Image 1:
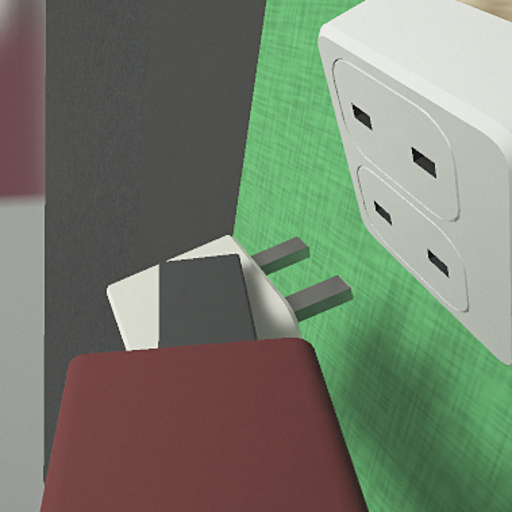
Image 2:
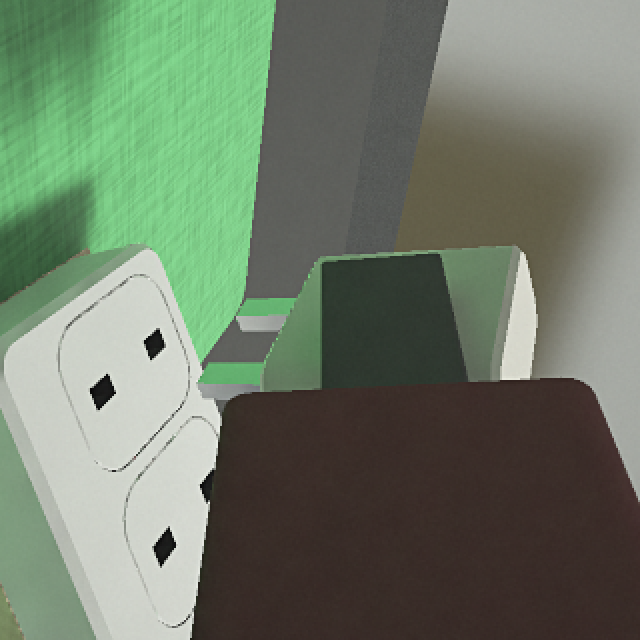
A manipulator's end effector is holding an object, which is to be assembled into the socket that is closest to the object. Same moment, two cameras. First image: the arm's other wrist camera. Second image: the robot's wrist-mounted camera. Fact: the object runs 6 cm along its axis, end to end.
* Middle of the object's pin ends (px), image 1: [324, 264]
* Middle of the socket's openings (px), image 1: [408, 236]
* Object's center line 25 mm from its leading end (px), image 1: [243, 299]
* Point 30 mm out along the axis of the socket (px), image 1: [309, 289]
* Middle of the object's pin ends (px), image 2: [223, 346]
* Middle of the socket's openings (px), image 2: [130, 366]
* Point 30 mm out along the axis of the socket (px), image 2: [244, 349]
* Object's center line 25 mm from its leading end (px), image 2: [334, 345]
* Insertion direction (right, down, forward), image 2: [-0.82, 0.24, 0.52]
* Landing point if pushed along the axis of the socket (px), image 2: [140, 358]
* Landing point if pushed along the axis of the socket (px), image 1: [397, 225]

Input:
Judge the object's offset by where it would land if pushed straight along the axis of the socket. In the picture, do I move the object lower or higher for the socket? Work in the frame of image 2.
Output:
Move it lower in the picture.

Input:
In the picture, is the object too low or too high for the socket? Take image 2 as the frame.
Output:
It's too high in the picture.

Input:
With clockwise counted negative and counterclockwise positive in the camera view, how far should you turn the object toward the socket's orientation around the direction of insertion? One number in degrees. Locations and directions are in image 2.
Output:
-11.6°

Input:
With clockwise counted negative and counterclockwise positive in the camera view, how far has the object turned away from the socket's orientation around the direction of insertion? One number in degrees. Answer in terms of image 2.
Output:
+11.6°

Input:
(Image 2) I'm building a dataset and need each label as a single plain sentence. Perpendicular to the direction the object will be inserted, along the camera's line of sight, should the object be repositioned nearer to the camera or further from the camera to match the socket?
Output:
It should be repositioned nearer to the camera.

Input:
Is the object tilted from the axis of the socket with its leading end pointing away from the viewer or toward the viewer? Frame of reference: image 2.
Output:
Toward

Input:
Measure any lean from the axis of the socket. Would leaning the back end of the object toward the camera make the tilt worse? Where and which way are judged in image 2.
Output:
No

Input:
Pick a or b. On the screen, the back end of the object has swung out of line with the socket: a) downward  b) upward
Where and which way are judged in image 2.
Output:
a

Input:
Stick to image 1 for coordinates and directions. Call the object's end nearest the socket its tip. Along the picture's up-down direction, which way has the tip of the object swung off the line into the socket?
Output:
Downward

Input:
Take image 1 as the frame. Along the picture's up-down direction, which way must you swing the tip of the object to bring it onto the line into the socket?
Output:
Upward
